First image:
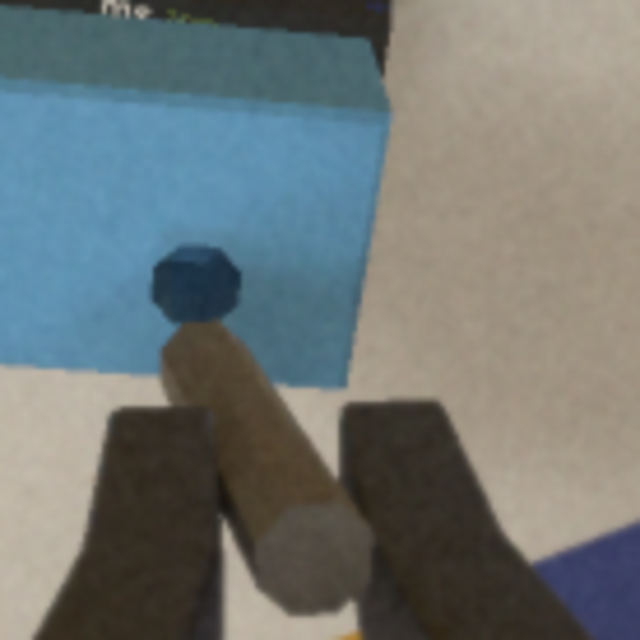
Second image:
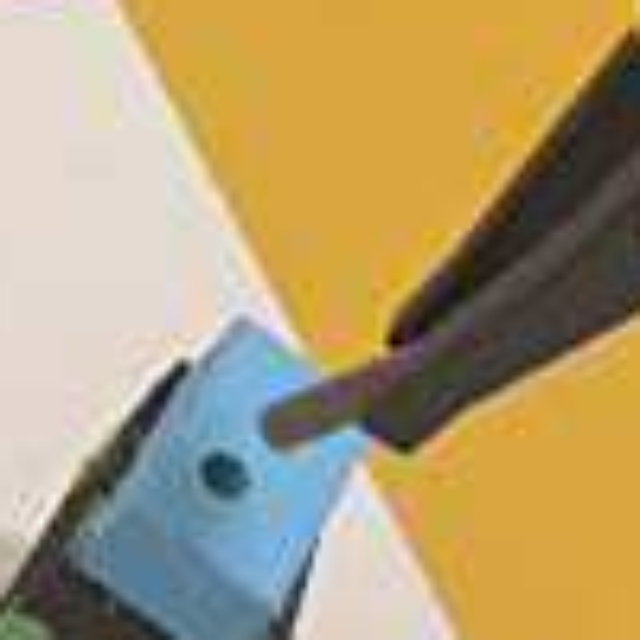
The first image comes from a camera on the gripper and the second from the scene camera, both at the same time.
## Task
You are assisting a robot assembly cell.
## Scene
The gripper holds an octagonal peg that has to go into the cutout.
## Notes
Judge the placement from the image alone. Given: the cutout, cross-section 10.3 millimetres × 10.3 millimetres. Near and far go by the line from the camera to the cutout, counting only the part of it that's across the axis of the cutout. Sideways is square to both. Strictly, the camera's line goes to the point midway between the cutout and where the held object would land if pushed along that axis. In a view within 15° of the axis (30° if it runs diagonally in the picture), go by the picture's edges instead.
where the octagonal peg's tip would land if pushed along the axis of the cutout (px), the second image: (227, 477)
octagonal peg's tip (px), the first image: (202, 364)
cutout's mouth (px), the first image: (195, 286)
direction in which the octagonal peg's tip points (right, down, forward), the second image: [-0.57, 0.21, 0.79]
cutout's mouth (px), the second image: (224, 474)
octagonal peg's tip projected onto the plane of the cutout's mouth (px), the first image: (196, 280)
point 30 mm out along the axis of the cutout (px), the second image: (301, 399)
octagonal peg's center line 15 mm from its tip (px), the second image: (329, 406)
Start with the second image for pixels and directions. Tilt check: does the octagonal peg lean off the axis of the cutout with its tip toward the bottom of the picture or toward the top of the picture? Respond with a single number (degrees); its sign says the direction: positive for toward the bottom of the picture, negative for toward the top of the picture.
-15
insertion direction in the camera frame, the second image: [-0.43, 0.42, 0.80]
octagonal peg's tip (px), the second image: (278, 427)
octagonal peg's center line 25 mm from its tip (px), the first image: (243, 434)
